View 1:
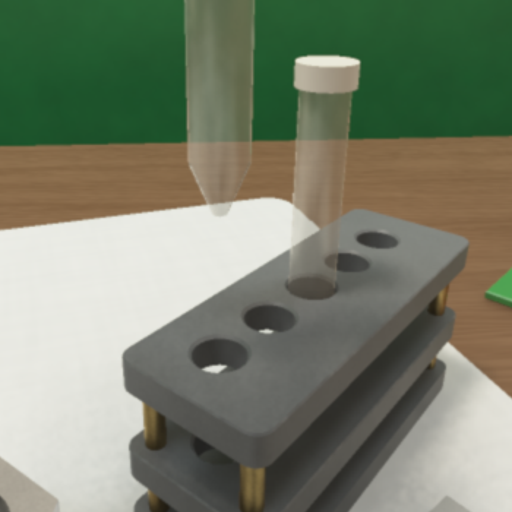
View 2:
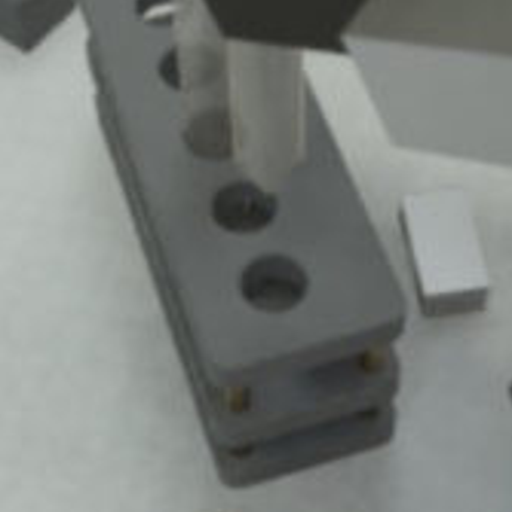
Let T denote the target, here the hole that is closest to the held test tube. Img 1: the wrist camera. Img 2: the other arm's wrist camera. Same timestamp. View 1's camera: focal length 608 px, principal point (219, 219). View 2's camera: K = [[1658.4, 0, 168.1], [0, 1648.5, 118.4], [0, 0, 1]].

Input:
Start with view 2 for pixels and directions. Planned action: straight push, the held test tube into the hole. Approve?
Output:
Yes. It's lined up and straight, so slide it straight in.
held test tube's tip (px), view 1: (219, 213)
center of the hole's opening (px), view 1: (219, 352)
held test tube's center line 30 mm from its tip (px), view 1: (219, 49)
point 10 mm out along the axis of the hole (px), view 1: (219, 311)
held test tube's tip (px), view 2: (270, 186)
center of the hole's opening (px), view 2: (273, 281)
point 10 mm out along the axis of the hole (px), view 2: (272, 253)
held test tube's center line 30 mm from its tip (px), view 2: (266, 78)
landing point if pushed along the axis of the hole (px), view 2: (273, 281)
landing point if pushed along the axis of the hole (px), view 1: (219, 352)
